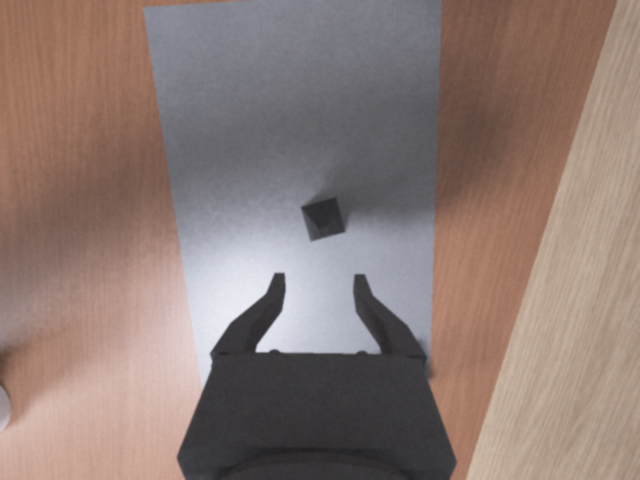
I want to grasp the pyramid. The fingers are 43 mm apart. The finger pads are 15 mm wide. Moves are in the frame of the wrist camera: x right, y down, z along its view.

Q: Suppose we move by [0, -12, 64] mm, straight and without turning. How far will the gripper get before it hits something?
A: All the way

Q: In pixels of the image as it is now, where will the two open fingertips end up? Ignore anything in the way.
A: [295, 256] and [344, 256]

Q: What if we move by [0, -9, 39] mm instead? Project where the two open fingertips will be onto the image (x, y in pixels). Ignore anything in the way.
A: [292, 262] and [347, 262]

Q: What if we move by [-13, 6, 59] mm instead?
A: [279, 277] and [329, 278]
